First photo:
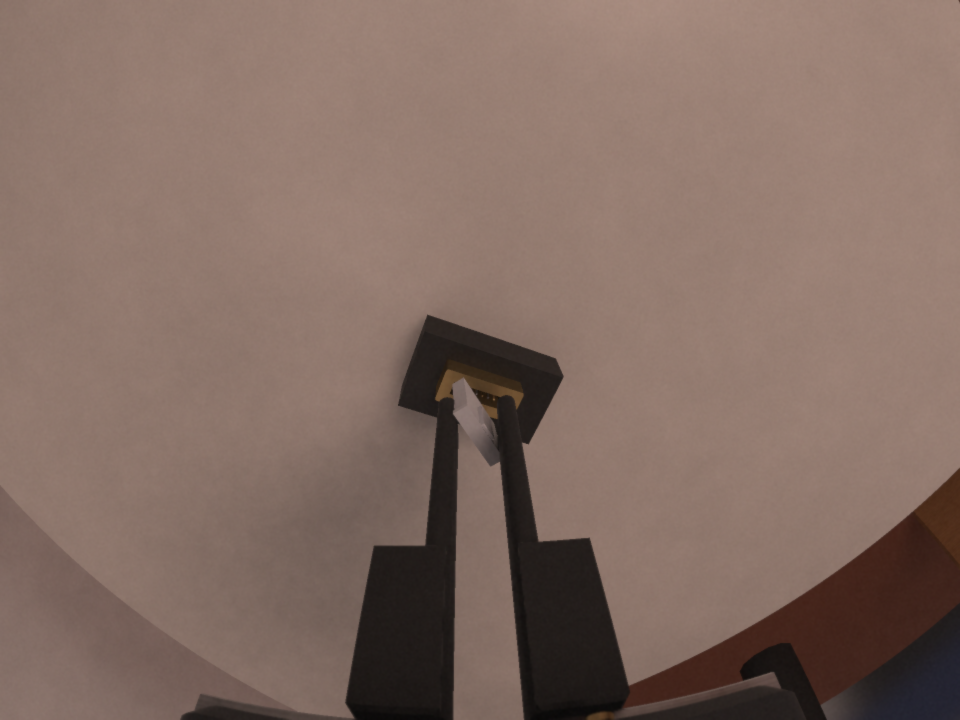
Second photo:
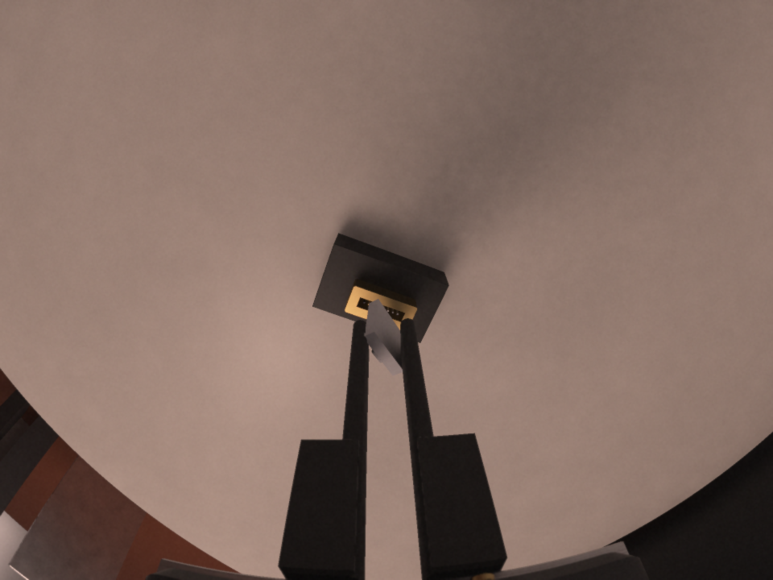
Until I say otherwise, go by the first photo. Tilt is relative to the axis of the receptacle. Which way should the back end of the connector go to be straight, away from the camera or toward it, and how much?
Away from the camera, 6 degrees.
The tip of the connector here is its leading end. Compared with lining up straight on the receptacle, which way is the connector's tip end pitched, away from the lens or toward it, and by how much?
Away from the lens, 6°
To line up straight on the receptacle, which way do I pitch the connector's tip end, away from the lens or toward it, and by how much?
Toward the lens, 6°
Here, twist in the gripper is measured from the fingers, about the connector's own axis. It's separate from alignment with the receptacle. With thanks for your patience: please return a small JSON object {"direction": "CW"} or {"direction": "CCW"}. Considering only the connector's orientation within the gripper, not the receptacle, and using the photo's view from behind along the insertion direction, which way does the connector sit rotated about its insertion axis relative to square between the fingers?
{"direction": "CCW"}
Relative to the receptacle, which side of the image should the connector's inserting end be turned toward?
Right
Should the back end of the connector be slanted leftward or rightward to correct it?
It should be slanted leftward.
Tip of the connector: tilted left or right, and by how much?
Left by 2°
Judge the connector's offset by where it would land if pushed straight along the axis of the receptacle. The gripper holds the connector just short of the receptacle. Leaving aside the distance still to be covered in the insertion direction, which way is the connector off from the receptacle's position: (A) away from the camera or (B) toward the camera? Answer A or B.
B
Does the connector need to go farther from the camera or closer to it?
Farther from the camera, by 1 mm.
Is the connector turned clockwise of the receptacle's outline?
Yes.
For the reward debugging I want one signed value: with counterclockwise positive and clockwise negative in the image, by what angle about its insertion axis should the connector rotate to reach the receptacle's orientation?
39°
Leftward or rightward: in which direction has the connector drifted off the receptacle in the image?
Leftward
